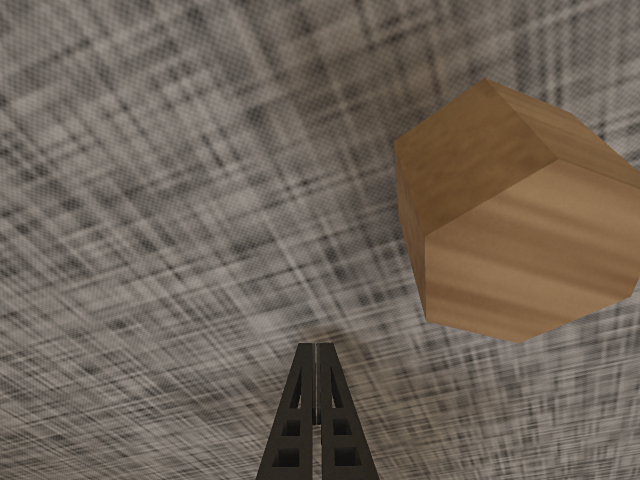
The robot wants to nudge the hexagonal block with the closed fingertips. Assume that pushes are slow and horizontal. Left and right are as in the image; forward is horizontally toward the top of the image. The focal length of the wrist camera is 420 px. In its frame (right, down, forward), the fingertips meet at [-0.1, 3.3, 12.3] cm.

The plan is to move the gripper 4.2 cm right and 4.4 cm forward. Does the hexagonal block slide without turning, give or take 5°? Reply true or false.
false

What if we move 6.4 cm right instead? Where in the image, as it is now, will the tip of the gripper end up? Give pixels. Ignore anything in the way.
[531, 349]
